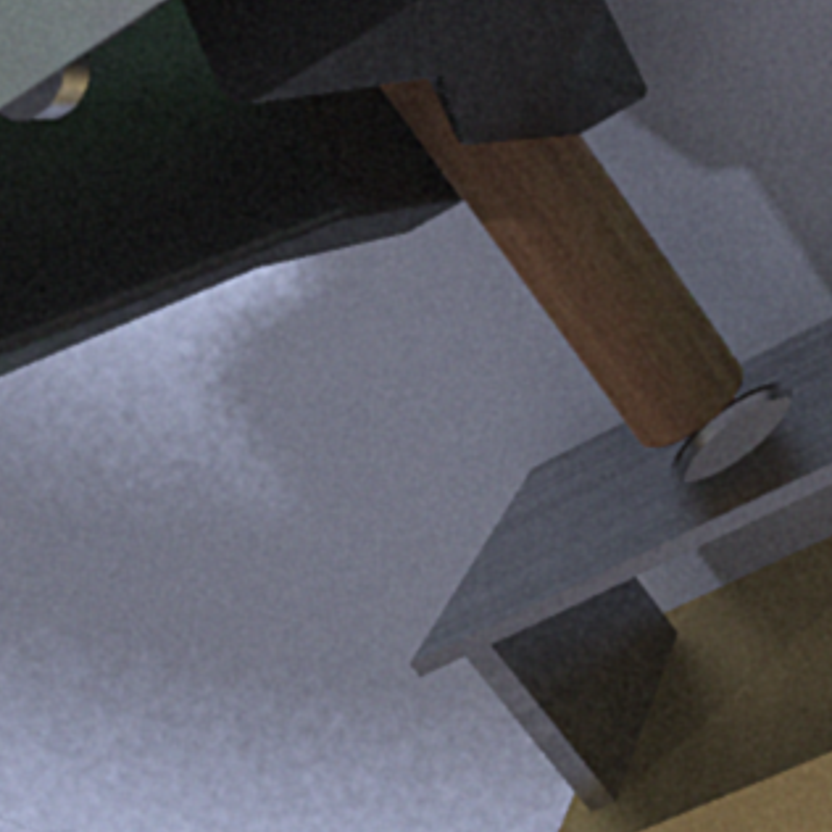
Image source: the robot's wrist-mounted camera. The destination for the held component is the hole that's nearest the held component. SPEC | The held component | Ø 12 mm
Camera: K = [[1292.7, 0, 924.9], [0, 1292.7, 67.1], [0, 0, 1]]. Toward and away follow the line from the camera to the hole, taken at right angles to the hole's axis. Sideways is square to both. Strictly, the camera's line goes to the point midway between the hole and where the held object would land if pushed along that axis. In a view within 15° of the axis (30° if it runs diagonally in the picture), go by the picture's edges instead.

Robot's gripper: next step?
Move the held component 1.6 mm right and 2.6 mm towards the camera. Then push it straight in.

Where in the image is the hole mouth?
[731, 430]

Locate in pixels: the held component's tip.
[695, 409]

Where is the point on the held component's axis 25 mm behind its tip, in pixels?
[549, 203]

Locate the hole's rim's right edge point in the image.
[786, 388]

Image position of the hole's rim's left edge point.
[675, 473]

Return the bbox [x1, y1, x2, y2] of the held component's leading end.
[648, 372, 742, 448]

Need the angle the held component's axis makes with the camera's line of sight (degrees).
71 degrees

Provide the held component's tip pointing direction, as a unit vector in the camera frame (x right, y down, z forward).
[0.51, 0.83, 0.22]

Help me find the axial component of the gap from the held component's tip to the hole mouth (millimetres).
3.0 mm

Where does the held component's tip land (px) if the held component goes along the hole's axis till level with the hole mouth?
[712, 433]

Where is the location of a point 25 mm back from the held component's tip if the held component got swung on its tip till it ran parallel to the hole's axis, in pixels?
[549, 203]
